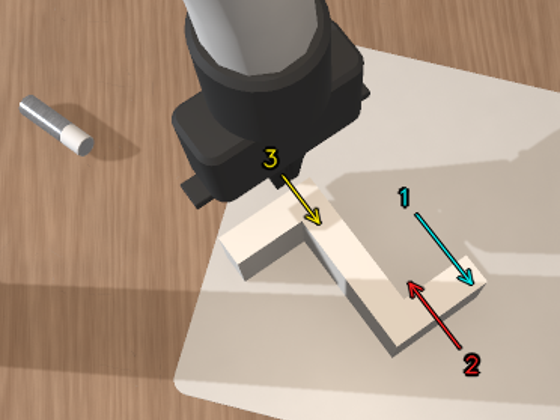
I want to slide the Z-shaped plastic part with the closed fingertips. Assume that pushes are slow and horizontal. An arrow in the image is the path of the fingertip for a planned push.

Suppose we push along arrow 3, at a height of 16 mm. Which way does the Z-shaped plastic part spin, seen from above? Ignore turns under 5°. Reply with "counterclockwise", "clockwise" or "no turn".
no turn
